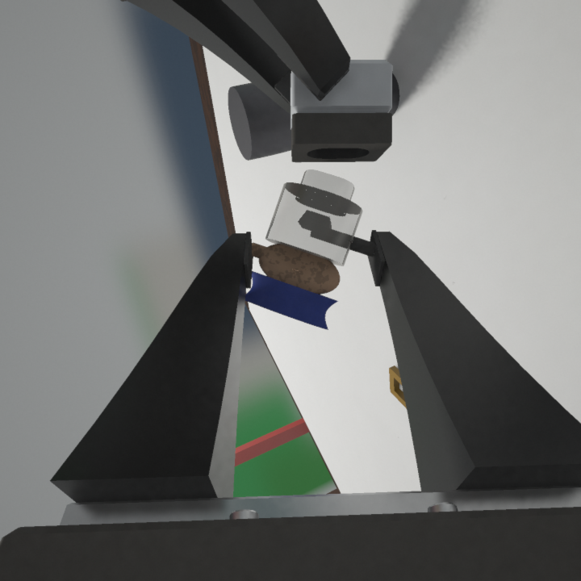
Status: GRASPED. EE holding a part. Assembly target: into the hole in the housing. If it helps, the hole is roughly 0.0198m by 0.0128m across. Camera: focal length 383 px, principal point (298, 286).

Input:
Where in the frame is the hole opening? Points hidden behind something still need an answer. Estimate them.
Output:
(337, 153)
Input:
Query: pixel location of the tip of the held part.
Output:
(330, 179)
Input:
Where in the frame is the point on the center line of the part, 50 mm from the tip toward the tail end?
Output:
(283, 312)
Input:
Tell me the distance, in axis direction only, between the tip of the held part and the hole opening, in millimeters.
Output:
5.2 mm
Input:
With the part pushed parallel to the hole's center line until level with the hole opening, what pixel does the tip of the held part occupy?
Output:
(329, 164)
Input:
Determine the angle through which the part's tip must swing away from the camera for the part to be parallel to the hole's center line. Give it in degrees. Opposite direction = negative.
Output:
-6
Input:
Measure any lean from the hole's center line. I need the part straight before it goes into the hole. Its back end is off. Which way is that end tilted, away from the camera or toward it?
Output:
Toward the camera.
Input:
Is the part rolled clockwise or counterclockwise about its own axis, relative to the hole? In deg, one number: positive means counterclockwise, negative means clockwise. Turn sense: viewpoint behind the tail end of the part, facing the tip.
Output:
11
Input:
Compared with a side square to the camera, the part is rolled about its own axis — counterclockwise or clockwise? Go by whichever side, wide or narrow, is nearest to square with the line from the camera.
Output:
counterclockwise
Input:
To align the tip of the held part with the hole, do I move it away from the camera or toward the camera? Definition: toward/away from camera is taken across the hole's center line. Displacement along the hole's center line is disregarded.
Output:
toward
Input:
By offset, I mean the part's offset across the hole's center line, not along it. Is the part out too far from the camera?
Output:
Yes
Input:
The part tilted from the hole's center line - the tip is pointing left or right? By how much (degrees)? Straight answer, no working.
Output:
right, 19 deg
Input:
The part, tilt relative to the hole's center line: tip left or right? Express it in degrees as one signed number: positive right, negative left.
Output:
19
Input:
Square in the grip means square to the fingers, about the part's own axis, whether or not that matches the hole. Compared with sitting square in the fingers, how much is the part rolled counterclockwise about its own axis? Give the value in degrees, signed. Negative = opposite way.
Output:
10
